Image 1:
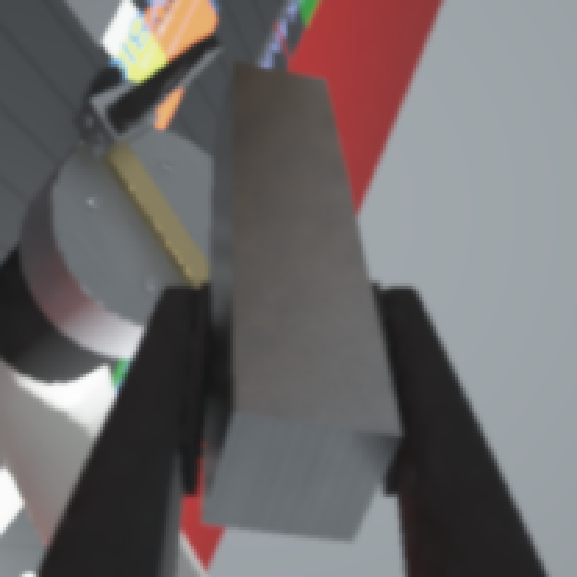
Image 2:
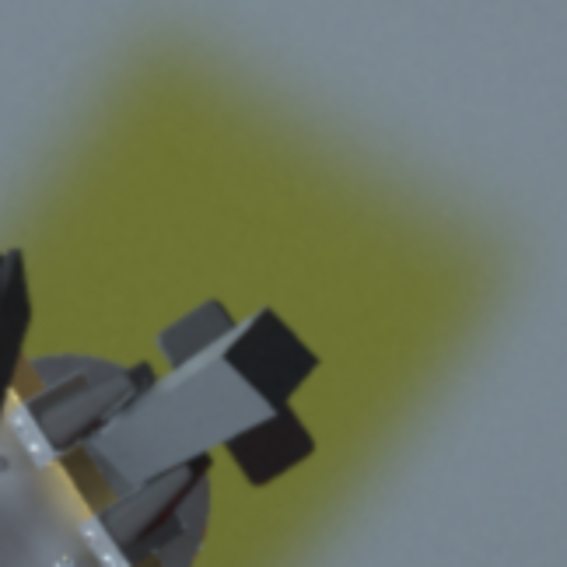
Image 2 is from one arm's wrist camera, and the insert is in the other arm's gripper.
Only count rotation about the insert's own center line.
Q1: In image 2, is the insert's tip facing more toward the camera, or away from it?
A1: Toward
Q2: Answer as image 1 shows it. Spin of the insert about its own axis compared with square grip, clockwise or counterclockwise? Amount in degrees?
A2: 13° clockwise
